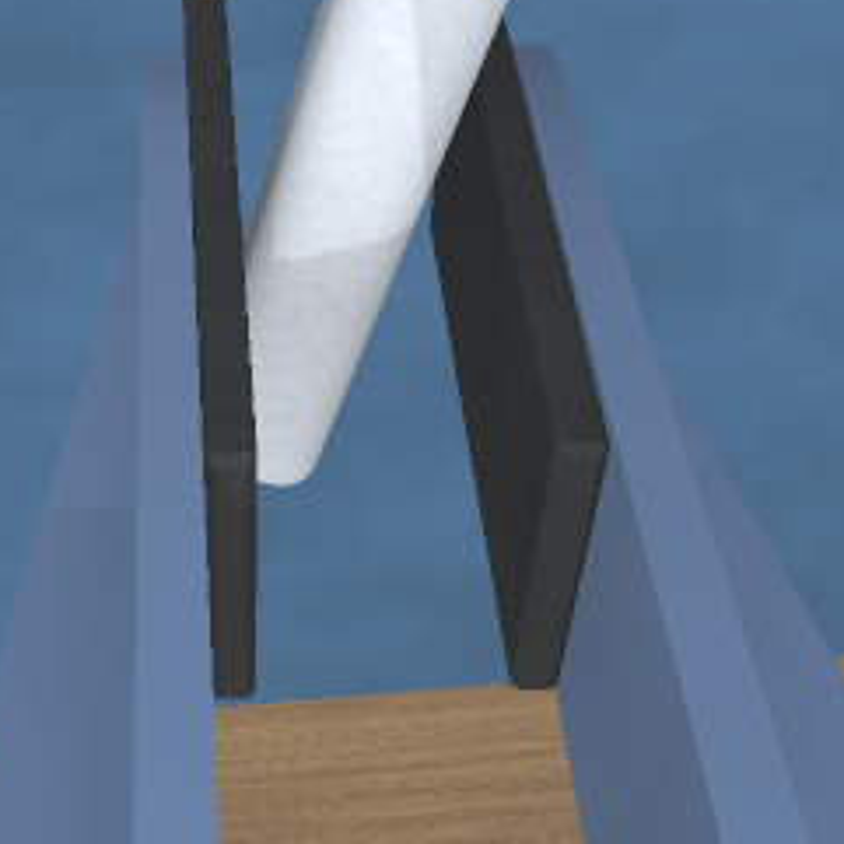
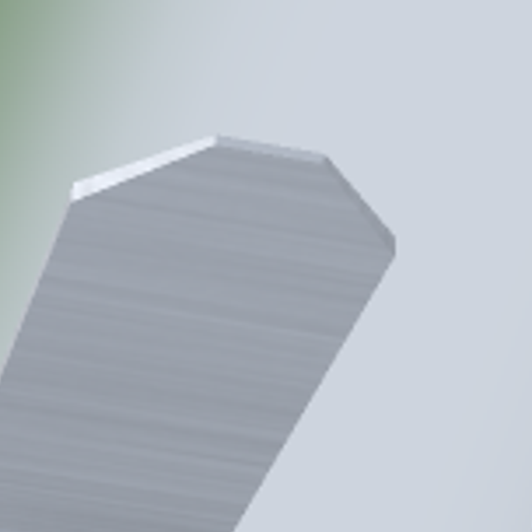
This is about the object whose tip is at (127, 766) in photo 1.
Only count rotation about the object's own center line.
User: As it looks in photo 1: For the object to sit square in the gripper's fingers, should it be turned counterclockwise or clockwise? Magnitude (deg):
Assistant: 13 degrees counterclockwise
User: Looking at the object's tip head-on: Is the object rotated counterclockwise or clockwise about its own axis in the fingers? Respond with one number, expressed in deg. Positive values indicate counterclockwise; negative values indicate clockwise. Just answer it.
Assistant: 13
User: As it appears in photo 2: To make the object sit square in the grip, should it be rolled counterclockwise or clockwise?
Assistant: Clockwise
